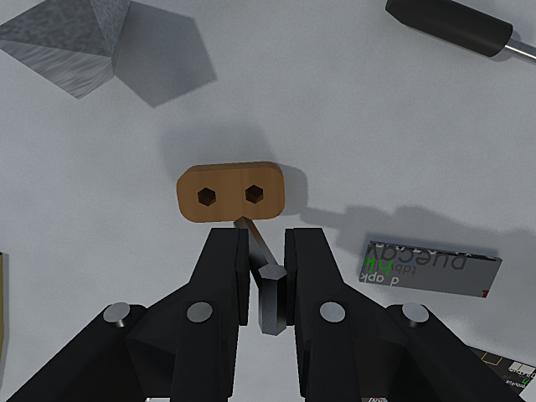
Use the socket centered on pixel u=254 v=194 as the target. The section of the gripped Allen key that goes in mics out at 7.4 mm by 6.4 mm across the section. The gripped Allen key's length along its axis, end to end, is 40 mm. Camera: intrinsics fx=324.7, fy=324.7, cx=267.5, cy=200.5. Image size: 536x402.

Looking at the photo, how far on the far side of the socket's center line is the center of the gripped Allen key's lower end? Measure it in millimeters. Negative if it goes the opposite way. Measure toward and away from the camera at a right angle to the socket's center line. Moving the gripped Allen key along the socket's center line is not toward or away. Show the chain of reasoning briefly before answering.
Tip at (242, 225), socket at (254, 194)
Gap along the axis ≈ 14.2 mm
Pushed straight in, it lands at (245, 210)
Its miss has a component of 17.0 px farther from the camera
Scale that way ≈ 2.44 px/mm
Offset = 17.0 / 2.44 = 7.0 mm
Final answer: 7.0
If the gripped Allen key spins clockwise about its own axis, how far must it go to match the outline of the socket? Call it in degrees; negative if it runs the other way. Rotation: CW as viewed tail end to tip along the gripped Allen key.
-4
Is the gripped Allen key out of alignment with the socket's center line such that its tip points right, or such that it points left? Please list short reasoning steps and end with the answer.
Tip at (242, 225)
30 mm back along its center line: (265, 271)
If it were straight, that would be at (232, 273)
The difference has a component of 32.6 px right
At about 3.83 px/mm, that's 32.6 / 3.83 = 8.5 mm
Its tail end leans asin(8.5 / 30) = 16° that way, so its tip points left
Final answer: left
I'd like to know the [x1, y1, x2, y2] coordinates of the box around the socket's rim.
[245, 185, 263, 203]
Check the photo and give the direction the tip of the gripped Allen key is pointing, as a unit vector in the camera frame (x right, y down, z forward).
[-0.28, -0.33, 0.90]
